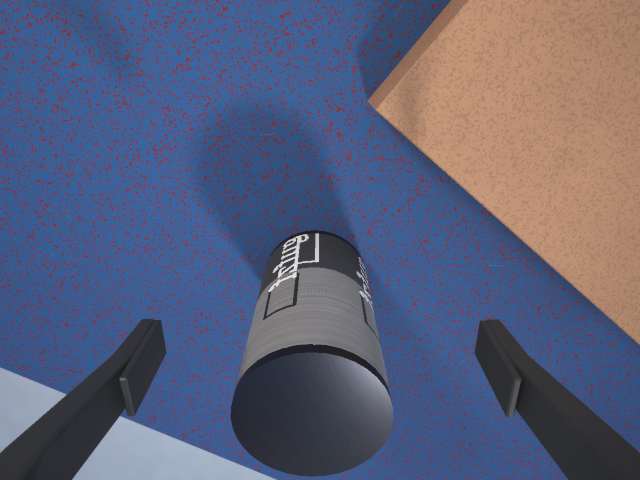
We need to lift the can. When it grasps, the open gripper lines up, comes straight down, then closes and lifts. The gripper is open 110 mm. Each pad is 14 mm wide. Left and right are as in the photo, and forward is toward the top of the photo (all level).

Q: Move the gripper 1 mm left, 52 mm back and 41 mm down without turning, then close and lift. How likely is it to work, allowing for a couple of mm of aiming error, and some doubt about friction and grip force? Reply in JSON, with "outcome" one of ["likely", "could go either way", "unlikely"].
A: {"outcome": "likely"}

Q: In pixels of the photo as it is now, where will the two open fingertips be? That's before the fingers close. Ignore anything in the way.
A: [205, 375] and [432, 376]

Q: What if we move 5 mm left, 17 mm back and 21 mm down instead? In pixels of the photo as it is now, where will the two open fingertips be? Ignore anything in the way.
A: [174, 340] and [441, 340]

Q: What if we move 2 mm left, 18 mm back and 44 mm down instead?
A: [196, 312] and [436, 312]

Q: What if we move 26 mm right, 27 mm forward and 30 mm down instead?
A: [246, 232] and [529, 232]

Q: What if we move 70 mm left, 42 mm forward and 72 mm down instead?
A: [51, 168] and [288, 168]
